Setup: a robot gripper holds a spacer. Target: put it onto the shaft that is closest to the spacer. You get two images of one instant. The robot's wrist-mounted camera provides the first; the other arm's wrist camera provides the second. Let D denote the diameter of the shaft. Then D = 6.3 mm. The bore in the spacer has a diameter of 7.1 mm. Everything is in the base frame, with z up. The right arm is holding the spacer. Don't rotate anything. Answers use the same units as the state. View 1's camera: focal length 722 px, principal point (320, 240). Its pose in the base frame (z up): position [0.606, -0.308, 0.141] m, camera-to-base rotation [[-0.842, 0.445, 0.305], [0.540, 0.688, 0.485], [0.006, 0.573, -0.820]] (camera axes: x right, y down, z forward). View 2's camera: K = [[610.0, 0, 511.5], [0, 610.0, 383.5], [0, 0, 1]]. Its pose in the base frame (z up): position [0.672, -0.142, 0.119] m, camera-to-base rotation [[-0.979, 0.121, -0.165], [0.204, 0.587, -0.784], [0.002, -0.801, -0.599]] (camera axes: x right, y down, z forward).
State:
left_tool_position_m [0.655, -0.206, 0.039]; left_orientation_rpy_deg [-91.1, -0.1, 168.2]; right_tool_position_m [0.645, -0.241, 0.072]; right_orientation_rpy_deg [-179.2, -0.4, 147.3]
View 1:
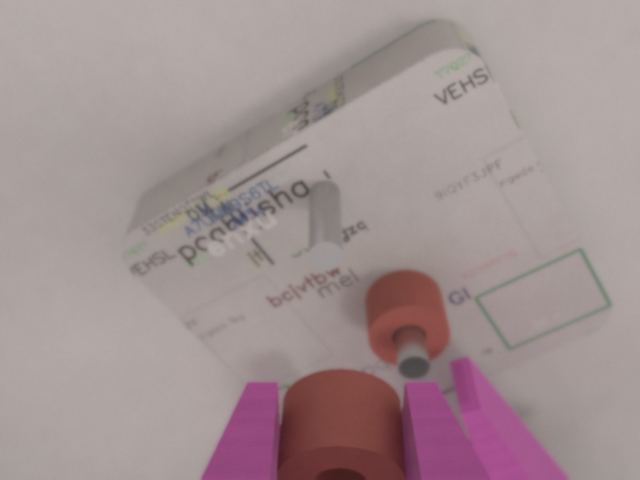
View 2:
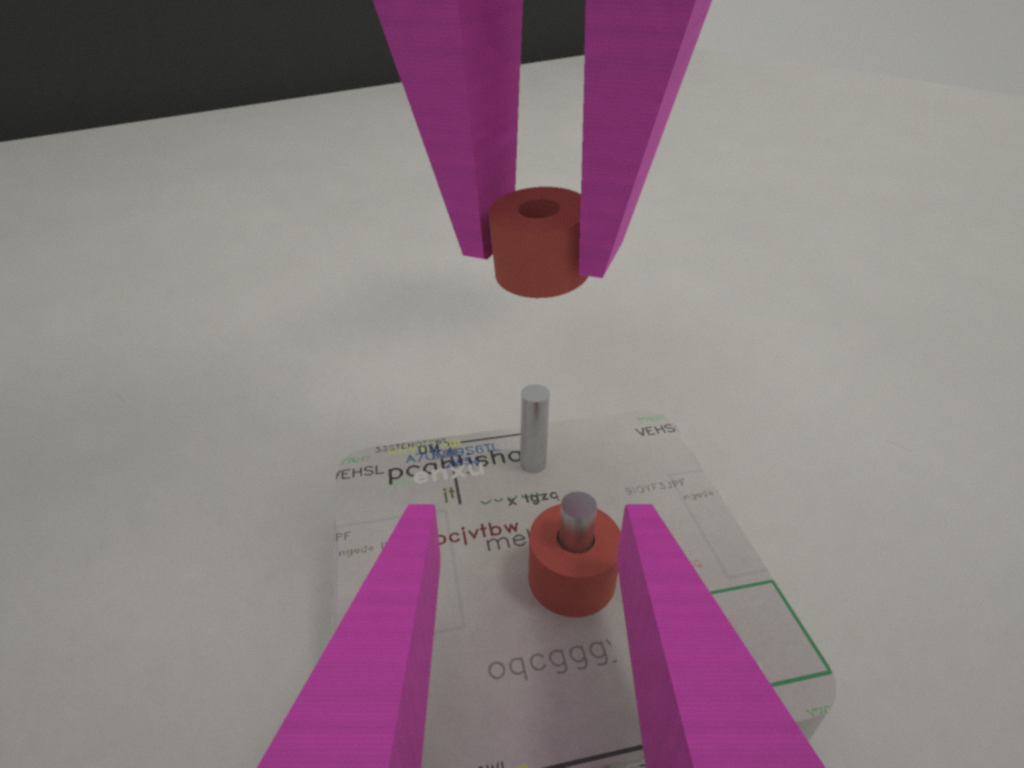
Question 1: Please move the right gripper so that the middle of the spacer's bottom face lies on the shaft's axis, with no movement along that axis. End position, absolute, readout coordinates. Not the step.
[0.644, -0.245, 0.072]
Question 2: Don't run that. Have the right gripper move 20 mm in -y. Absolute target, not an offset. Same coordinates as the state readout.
[0.645, -0.261, 0.072]
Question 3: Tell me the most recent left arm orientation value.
[-91.1, -0.1, 168.2]
